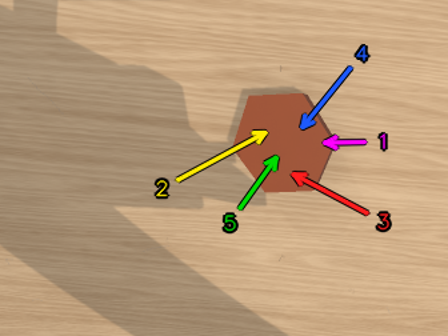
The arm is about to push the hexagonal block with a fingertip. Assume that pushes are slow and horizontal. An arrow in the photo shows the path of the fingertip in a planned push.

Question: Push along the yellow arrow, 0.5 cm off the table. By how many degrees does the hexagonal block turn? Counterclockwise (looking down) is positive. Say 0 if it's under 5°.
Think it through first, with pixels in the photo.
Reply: The push goes from (178, 179) to (265, 132).
In the photo, it goes mostly right.
The center of mass is at (286, 144).
The push's line passes above the center of mass.
Pushing right, above the center of mass, turns it clockwise.
Answer: -24
